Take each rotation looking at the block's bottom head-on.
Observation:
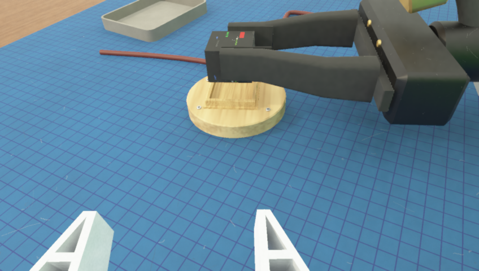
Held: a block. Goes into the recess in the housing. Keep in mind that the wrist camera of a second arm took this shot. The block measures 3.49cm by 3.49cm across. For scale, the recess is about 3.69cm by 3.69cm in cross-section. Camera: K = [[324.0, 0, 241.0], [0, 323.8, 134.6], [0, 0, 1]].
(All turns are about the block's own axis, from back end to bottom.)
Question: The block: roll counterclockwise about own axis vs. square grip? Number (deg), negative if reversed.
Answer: 0
